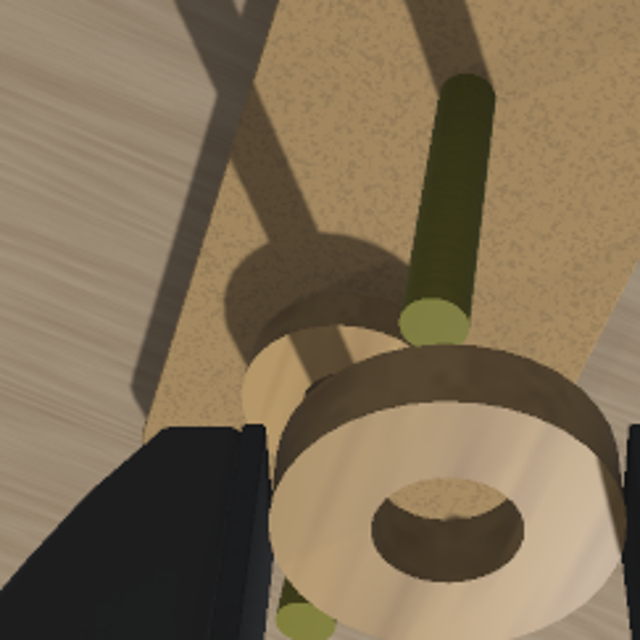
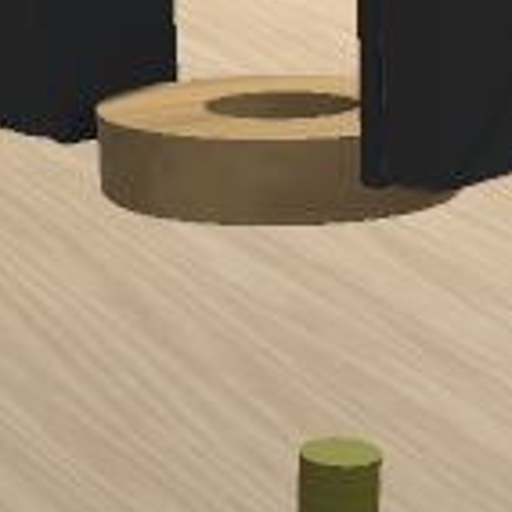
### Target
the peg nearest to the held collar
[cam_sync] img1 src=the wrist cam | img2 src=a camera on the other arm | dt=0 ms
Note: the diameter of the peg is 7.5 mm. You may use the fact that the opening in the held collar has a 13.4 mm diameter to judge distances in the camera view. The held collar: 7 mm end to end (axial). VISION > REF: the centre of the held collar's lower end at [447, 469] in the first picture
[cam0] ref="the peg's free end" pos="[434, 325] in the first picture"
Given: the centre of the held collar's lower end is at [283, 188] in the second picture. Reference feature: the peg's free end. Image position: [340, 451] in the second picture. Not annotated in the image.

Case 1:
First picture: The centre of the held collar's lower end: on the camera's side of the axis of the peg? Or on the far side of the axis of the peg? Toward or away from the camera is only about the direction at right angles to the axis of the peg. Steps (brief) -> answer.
The first picture: leading end at [447, 469], peg at [434, 325]
The second picture: leading end at [283, 188], peg at [340, 451]
Let g be the gap along the axis, d the offset away from the first picture's camera, and s the offset to the right in the first picture
s ≈ 3.1 mm
In the first picture it looks 12.5 mm out along the axis: 0.67 g + 0.74 d - 0.01 s = 12.5
In the second picture it looks 22.3 mm out along the axis: 0.94 g + 0.26 d + 0.23 s = 22.3
Solving: g = 24.4 mm, d = -5.1 mm
So: camera's side
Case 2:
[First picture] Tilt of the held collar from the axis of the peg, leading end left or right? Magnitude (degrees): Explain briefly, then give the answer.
Leading end at [447, 469]
10 mm back along its center line: [447, 559]
If it were straight, that would be at [436, 557]
The difference has a component of 11.0 px right
At about 11.7 px/mm, that's 11.0 / 11.7 = 0.9 mm
Its rear end leans asin(0.9 / 10) = 5° that way, so its leading end points left
So: left, 5°
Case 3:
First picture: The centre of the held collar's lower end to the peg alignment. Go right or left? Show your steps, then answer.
Leading end at [447, 469], peg at [434, 325]
Gap along the axis ≈ 24.4 mm
Pushed straight on, it lands at [468, 291]
Its miss has a component of 29.8 px right
Scale that way ≈ 9.49 px/mm
Offset = 29.8 / 9.49 = 3.1 mm
So: left
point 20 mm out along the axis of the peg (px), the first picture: [413, 468]
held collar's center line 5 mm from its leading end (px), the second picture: [282, 129]
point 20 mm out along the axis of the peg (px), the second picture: [350, 236]
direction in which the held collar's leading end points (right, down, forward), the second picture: [0.00, 0.91, 0.42]
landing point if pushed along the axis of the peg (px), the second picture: [274, 455]
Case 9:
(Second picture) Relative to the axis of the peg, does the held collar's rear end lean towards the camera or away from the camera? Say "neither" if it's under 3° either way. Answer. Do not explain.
away
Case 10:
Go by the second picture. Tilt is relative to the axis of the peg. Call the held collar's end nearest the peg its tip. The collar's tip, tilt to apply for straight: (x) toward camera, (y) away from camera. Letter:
y
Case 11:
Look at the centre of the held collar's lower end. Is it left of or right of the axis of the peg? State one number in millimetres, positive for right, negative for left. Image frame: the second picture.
-5.9
